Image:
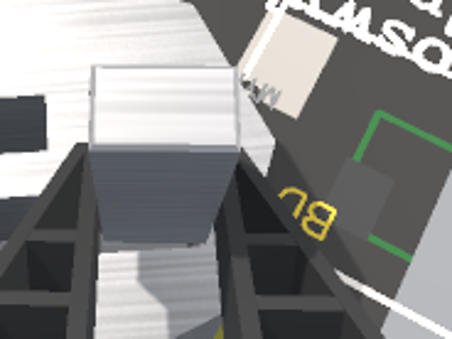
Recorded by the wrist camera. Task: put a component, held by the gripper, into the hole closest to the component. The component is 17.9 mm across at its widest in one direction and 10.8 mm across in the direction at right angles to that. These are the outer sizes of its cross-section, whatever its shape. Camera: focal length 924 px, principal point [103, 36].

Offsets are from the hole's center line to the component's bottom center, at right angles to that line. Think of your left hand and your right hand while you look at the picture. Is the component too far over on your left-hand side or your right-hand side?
It's too far over on the right-hand side.
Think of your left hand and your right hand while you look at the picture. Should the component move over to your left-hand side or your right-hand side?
It should move over to the left-hand side.
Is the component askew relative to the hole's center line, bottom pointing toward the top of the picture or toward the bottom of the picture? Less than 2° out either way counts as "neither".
Up
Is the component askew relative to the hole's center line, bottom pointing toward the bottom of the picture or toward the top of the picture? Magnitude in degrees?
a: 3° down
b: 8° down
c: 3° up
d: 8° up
c
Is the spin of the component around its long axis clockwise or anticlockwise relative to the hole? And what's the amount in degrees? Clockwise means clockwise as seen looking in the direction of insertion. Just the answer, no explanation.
Clockwise, 5°
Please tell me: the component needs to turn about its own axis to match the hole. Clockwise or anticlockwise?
Anticlockwise
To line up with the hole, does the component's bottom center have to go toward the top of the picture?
Yes
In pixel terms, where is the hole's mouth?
[146, 218]
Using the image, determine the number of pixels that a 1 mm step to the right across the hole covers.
5.3
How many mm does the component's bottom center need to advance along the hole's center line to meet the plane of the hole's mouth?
Can't tell exactly when looking along the axis: roughly 0 to 18 mm. A look from the side would settle it.
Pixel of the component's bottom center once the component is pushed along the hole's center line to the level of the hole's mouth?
[154, 225]
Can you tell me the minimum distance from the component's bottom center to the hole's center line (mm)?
1.9 mm
